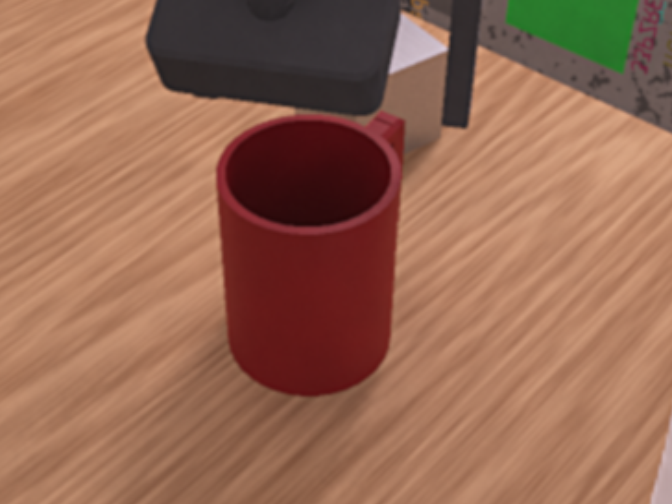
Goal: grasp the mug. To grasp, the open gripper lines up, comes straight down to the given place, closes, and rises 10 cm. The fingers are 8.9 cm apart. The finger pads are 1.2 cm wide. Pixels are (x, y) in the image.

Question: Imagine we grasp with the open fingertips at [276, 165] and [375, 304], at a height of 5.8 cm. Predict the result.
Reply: It's held firmly, and lifts cleanly.
